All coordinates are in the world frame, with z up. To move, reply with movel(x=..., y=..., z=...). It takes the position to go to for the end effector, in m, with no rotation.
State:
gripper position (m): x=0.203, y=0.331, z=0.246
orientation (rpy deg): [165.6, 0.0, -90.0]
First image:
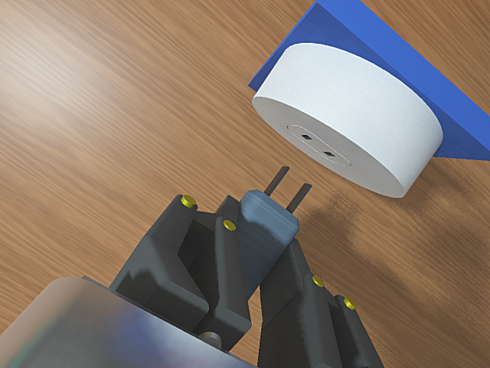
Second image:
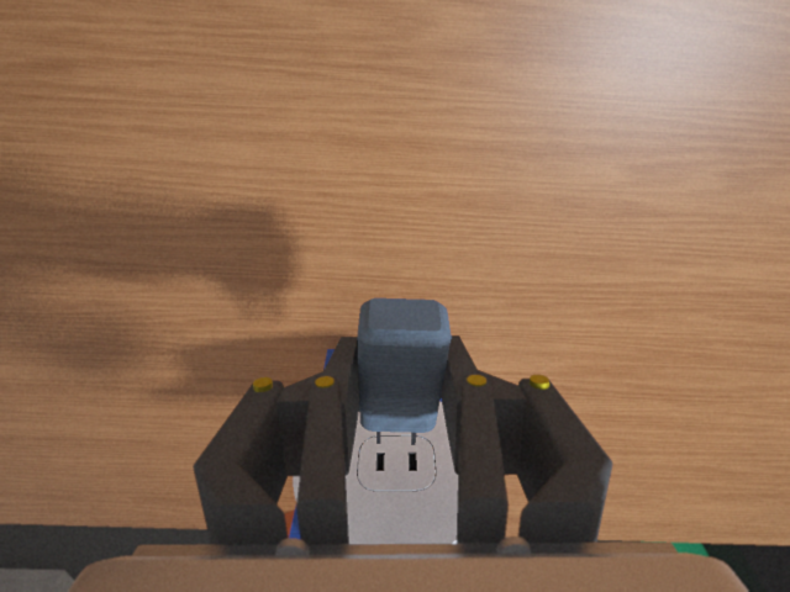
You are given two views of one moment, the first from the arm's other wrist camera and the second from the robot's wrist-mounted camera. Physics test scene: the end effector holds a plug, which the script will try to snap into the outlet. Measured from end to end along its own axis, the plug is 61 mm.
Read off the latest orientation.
[165.6, 0.0, -90.0]
